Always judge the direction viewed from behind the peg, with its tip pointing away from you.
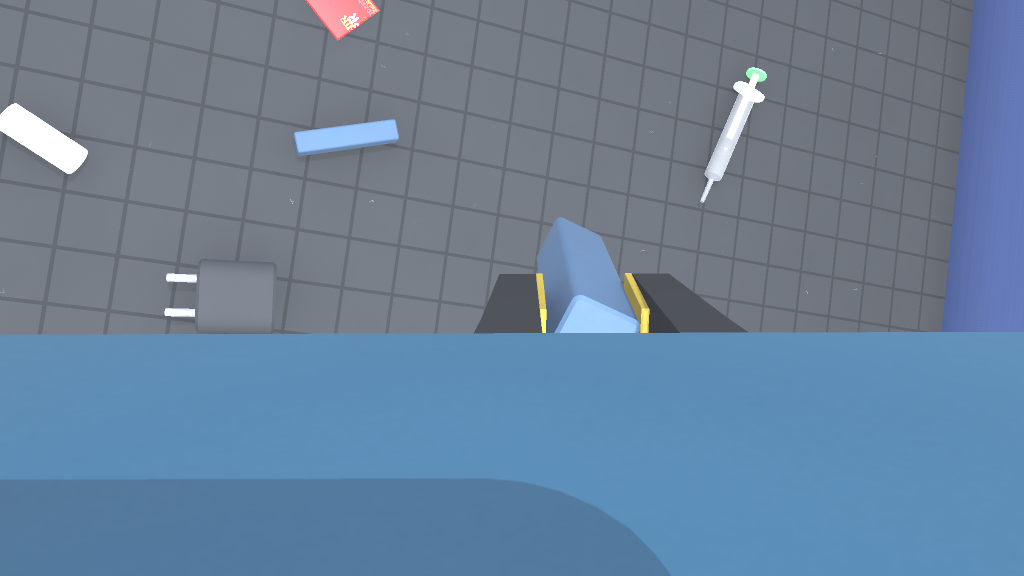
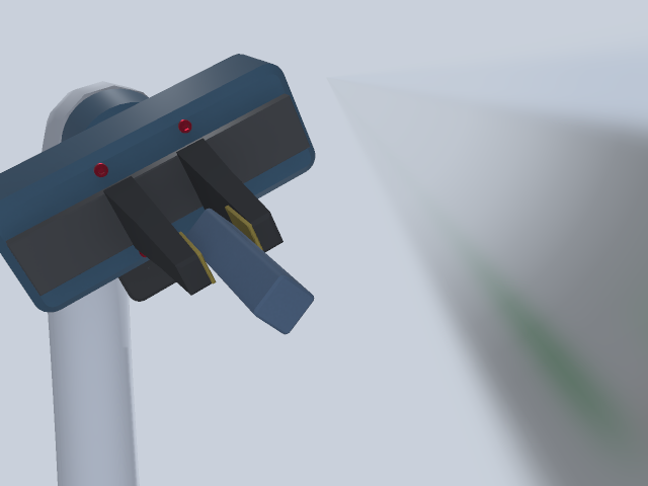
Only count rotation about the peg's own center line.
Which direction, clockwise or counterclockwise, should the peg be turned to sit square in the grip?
counterclockwise
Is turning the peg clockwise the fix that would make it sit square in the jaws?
no
